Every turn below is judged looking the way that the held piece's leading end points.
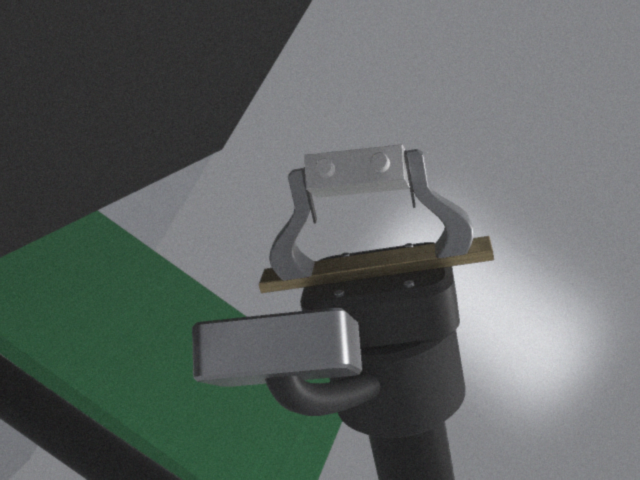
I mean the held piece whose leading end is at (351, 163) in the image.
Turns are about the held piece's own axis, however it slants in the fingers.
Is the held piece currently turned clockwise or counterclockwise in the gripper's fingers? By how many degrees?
4.0 degrees counterclockwise
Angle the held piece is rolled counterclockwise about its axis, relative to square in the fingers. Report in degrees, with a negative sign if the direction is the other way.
4.0
